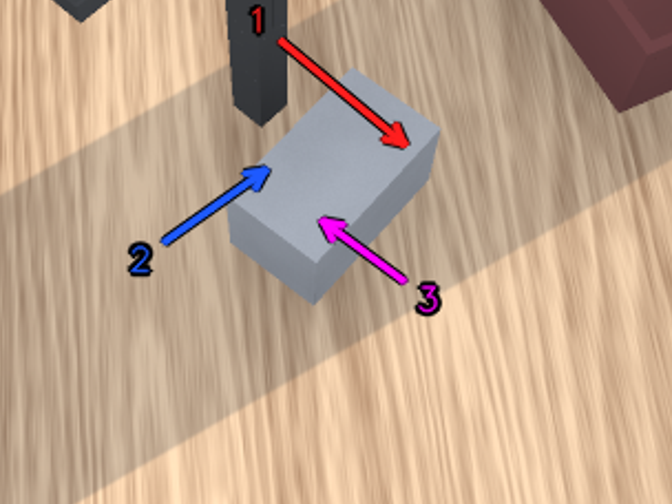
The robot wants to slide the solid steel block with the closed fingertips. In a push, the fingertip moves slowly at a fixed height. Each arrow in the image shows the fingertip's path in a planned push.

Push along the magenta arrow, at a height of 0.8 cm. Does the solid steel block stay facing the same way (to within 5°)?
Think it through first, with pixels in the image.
The push goes from (403, 280) to (323, 221).
In the image, it goes mostly left.
The center of mass is at (333, 187). Projected to the push's height, it's at (332, 197).
The push's line passes below the center of mass.
Pushing left, below the center of mass, turns it clockwise.
Answer: No
